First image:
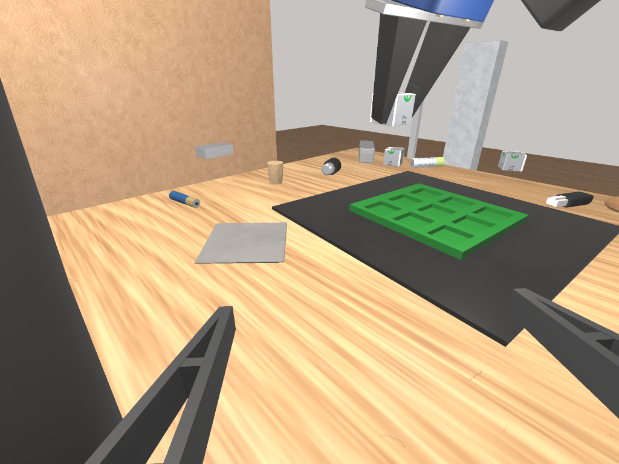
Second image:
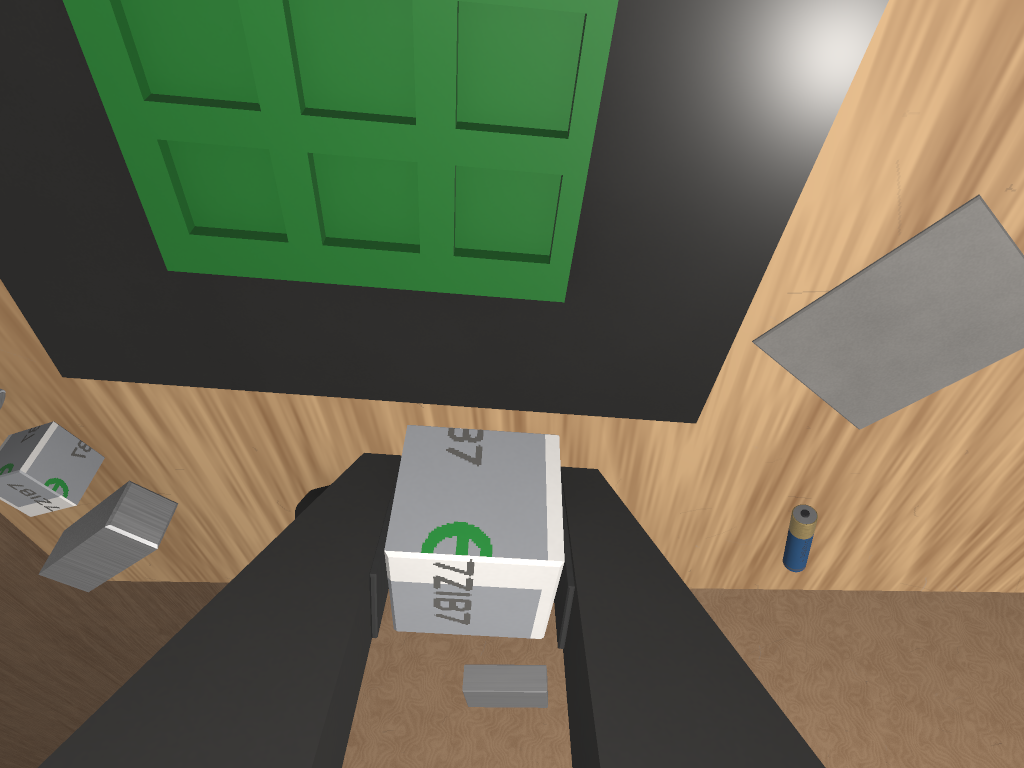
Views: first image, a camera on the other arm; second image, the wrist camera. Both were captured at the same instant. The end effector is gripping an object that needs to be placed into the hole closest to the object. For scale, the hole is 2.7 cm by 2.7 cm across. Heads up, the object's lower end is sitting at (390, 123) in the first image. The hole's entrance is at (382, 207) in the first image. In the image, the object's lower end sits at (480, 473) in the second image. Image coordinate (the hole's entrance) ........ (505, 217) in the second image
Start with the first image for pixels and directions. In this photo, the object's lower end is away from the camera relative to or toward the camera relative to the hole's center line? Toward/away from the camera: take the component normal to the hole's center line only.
Away
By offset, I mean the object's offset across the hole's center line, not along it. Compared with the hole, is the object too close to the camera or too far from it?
Too far
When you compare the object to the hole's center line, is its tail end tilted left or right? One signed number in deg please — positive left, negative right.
-1
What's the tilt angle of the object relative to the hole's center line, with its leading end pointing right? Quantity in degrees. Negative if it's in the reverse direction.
-1
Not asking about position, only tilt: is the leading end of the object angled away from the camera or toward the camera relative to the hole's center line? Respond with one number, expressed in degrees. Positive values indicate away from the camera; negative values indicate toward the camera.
+1
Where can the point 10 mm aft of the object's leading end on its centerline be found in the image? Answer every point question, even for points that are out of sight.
(391, 111)
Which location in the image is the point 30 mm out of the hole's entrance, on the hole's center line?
(386, 178)
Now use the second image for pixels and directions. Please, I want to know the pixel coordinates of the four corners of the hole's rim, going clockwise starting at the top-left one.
(454, 165), (563, 175), (549, 264), (453, 256)
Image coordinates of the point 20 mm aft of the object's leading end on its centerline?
(473, 574)
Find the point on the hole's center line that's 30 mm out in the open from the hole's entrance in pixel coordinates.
(500, 288)
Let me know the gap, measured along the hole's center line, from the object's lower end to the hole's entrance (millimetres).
79 mm
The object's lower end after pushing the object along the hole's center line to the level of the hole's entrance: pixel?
(498, 230)
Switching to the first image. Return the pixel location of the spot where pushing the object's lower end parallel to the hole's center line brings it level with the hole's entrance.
(380, 206)
